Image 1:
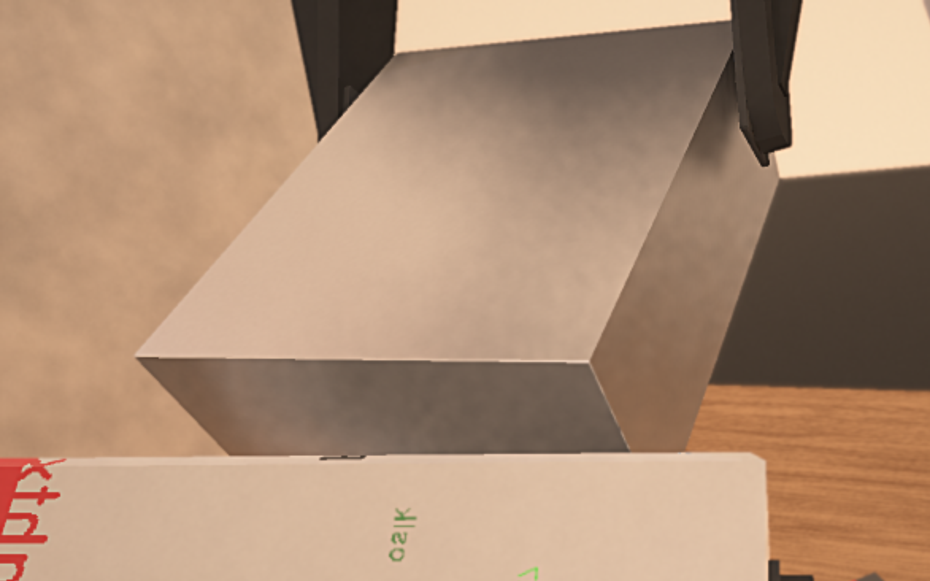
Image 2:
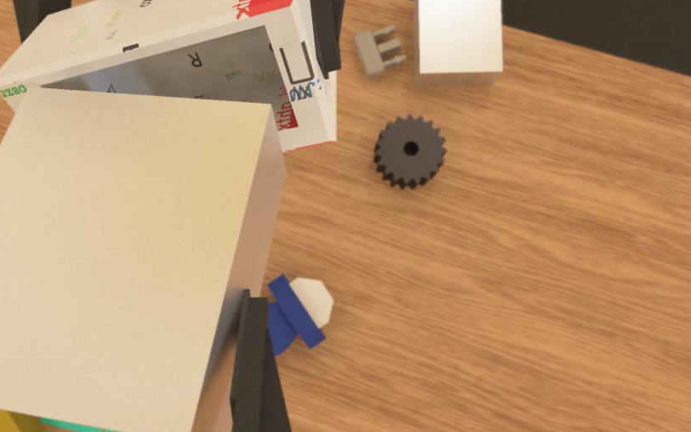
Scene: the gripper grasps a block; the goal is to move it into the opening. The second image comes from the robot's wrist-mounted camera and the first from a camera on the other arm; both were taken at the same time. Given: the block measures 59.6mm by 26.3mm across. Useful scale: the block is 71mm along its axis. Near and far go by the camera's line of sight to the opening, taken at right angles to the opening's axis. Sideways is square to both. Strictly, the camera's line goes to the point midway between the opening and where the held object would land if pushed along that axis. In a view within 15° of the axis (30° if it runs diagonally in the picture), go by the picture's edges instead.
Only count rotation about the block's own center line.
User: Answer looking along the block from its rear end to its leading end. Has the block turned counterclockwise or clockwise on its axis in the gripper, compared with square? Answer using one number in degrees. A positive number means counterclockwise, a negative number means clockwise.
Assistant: +7

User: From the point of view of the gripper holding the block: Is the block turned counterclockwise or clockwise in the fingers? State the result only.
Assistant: counterclockwise

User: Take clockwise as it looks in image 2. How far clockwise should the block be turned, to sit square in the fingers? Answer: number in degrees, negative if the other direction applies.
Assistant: +7
